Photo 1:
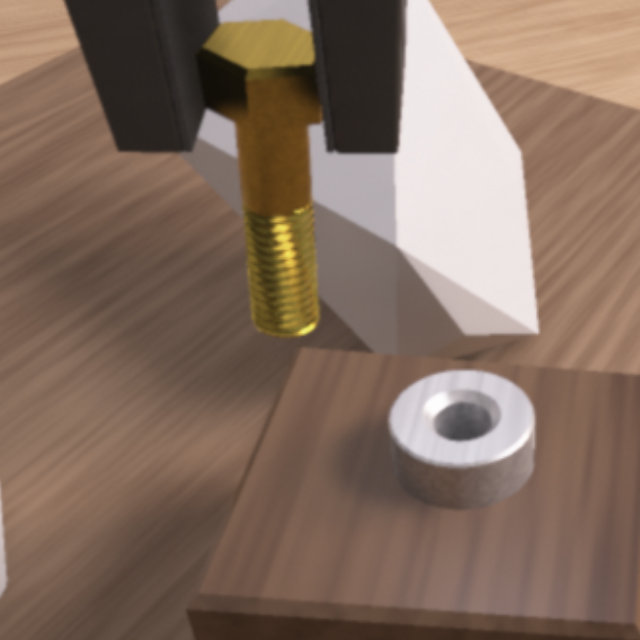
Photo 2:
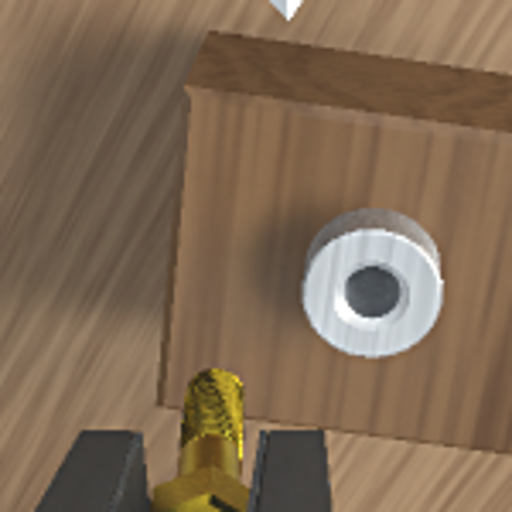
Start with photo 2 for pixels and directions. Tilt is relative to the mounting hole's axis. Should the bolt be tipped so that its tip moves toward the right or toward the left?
Its tip should move toward the right.
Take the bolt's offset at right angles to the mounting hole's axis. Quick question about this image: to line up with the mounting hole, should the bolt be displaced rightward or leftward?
It should be displaced rightward.
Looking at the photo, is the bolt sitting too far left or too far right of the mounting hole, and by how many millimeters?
Too far left, 19.8 mm
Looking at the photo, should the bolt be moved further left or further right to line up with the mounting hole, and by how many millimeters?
Further right, 19.8 mm
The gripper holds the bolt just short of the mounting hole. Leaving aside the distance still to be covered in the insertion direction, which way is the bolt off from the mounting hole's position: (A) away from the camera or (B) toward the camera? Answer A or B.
A
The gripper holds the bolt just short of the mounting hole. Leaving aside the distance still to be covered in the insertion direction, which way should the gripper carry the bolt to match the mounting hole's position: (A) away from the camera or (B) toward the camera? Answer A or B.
B
